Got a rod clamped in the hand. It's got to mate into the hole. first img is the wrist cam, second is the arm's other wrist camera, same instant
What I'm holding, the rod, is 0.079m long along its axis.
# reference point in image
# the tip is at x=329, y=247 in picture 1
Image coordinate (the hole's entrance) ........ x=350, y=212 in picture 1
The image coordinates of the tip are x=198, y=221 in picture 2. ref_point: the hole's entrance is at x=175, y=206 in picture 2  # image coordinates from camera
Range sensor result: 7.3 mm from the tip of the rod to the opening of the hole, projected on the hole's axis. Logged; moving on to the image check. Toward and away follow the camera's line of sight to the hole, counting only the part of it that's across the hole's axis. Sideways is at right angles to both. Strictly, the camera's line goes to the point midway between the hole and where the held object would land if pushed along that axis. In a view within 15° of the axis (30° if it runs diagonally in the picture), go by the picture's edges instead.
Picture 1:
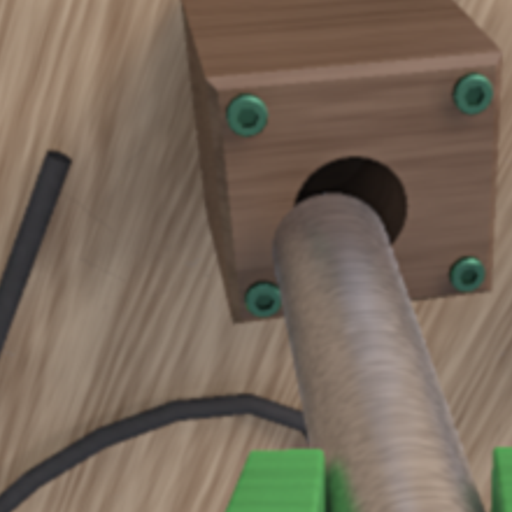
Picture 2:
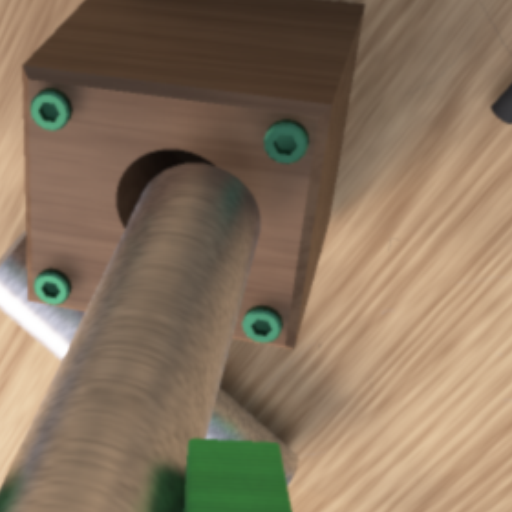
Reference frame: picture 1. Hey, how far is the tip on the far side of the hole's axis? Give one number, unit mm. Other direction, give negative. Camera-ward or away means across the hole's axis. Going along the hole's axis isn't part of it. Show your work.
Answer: Picture 1: tip at x=329, y=247, hole at x=350, y=212
Picture 2: tip at x=198, y=221, hole at x=175, y=206
Let g be the gap along the axis, d the offset away from picture 1's camera, and s the offset to the right in picture 1
s ≈ -5.5 mm
In picture 1 it looks 3.5 mm out along the axis: 0.46 g + 0.89 d + 0.03 s = 3.5
In picture 2 it looks 0.4 mm out along the axis: 0.51 g - 0.66 d + 0.56 s = 0.4
Solving: g = 7.3 mm, d = 0.4 mm
Final answer: +0.4
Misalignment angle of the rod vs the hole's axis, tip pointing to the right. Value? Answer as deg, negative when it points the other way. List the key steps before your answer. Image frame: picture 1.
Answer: Tip at x=329, y=247
50 mm back along its center line: x=380, y=433
If it were straight, that would be at x=401, y=420
The difference has a component of 24.0 px to the left
At about 7.73 px/mm, that's 24.0 / 7.73 = 3.1 mm
Its tail end leans asin(3.1 / 50) = 4° that way, so its tip points to the right
Final answer: +4
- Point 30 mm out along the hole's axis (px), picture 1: x=391, y=298
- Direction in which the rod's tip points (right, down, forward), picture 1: [-0.18, -0.63, 0.76]
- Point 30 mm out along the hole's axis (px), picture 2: x=123, y=307
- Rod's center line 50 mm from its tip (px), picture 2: x=125, y=416
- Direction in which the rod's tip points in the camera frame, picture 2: [0.26, -0.55, 0.80]
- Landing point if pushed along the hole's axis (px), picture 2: x=208, y=199
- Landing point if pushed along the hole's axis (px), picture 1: x=321, y=227
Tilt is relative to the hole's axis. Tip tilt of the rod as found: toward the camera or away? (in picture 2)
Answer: As found, the tip is tilted 3° away from the camera.
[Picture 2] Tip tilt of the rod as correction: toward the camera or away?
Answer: As correction, the tip should be tilted 3° toward the camera.
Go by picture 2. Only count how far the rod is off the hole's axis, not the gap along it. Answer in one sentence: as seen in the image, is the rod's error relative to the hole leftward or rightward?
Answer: Its error is rightward.
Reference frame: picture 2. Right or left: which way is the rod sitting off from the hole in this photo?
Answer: right
